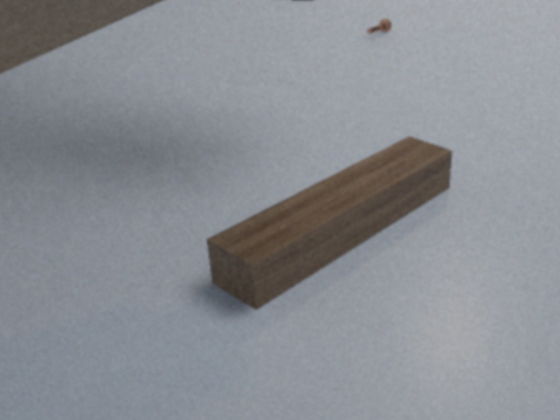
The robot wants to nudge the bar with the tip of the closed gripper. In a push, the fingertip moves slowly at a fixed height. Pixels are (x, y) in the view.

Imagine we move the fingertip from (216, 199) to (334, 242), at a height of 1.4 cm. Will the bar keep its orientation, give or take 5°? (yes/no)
no
